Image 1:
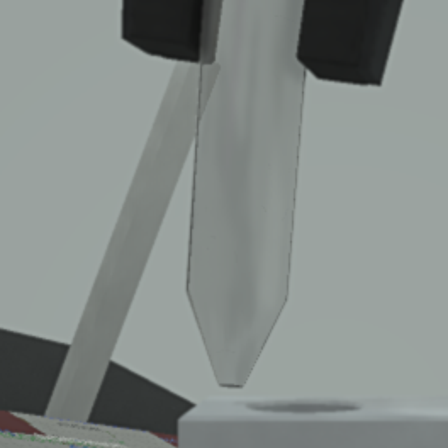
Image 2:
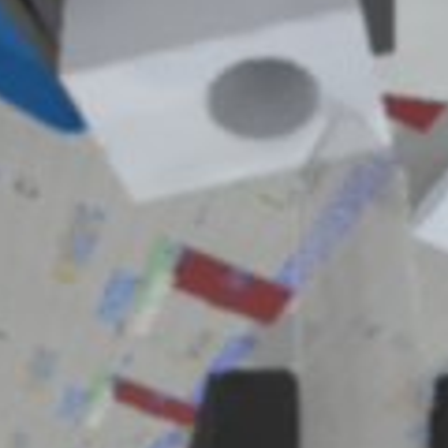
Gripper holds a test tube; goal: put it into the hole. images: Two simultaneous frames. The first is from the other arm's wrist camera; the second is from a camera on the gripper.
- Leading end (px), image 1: (230,386)
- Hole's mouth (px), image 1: (305,405)
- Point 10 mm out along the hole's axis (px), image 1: (305,339)
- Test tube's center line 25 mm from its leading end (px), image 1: (242,220)
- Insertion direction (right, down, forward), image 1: [0.00, 0.99, 0.13]
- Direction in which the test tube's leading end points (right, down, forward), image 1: [-0.09, 0.98, 0.17]
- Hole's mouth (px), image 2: (264,102)
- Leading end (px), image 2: (347,115)
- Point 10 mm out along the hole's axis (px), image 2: (269,151)
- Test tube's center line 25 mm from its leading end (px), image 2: (354,246)
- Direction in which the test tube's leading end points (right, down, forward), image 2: [-0.05, -0.78, 0.63]
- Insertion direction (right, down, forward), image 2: [-0.15, -0.78, 0.61]
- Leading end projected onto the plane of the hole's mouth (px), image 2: (345,102)
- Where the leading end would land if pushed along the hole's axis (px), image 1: (230,403)
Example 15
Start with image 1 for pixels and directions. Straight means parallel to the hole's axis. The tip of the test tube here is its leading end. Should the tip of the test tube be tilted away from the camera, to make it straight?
No
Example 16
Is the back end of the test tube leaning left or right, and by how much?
Right, 5°
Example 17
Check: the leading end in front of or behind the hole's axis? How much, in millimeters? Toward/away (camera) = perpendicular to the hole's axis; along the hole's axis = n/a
Behind, 5 mm
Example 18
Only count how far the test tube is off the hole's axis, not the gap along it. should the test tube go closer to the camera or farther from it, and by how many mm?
closer to the camera, 5 mm
